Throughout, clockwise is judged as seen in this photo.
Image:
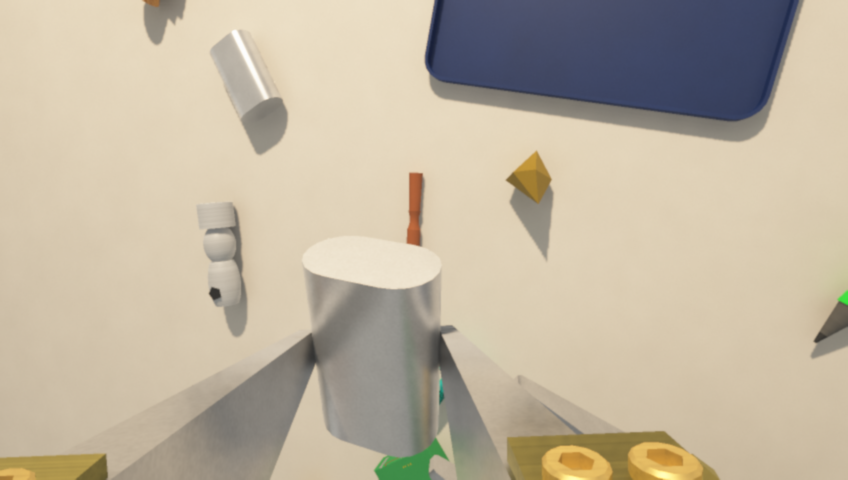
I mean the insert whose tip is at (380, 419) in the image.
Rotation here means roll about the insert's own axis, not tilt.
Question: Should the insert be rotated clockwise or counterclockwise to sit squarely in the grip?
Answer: Counterclockwise
